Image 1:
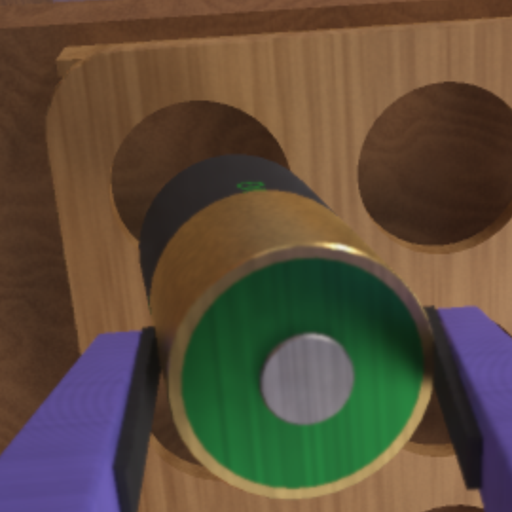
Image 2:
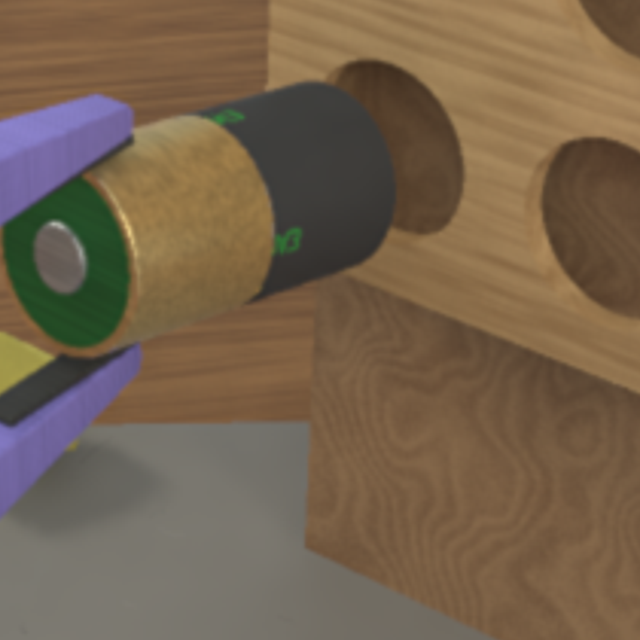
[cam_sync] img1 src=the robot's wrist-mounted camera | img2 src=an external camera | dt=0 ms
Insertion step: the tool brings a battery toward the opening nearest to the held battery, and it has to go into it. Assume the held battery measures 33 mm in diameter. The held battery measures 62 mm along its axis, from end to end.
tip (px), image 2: (324, 175)
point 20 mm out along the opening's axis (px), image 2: (314, 190)
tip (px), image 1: (235, 248)
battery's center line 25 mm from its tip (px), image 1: (258, 290)
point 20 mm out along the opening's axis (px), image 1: (202, 223)
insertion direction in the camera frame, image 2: [0.68, -0.41, 0.60]
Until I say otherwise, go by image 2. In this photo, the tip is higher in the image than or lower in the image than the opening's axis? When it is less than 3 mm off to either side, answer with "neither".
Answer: neither
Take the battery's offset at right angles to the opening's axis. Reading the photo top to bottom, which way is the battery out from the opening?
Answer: Toward the top
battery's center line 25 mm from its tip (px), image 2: (222, 207)
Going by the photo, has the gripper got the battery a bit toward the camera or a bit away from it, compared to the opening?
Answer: A bit toward the camera, 6.5 mm.
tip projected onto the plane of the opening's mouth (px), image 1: (231, 209)
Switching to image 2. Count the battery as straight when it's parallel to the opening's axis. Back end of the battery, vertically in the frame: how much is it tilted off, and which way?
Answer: 7.6°, up
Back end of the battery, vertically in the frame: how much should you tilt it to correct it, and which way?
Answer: 7.6°, down
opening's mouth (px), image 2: (384, 152)
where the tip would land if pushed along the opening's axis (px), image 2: (404, 132)
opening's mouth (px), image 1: (201, 191)
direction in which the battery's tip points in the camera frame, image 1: [-0.23, -0.30, 0.92]
